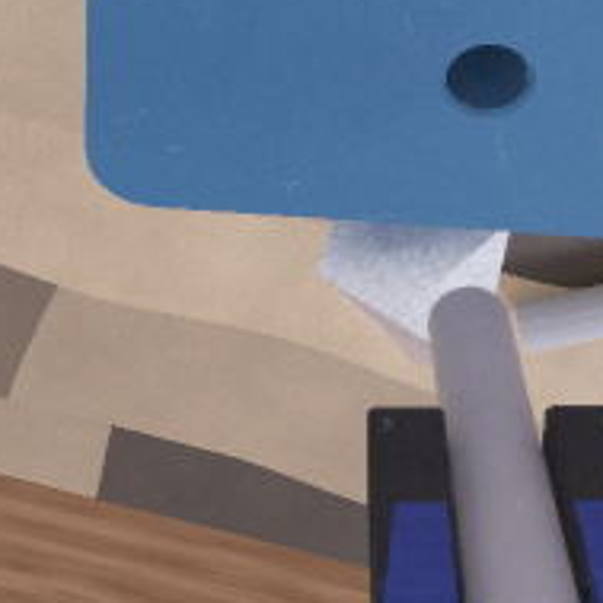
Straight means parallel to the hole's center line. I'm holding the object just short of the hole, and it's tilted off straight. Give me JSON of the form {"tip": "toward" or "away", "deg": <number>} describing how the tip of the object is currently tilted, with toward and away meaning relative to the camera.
{"tip": "away", "deg": 22}

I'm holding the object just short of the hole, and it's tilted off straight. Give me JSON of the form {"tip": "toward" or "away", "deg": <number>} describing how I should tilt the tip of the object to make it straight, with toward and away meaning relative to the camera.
{"tip": "toward", "deg": 22}

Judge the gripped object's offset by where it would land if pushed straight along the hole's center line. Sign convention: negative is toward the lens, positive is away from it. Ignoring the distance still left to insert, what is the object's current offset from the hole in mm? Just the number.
1.4

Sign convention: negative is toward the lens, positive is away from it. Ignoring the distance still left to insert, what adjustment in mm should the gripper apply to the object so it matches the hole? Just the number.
-1.4

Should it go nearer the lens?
Yes

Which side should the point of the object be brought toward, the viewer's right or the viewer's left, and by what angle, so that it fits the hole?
The viewer's right, 3°

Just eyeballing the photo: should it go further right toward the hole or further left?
It should go further right.

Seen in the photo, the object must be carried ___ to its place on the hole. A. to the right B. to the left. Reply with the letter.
A

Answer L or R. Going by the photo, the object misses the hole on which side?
L
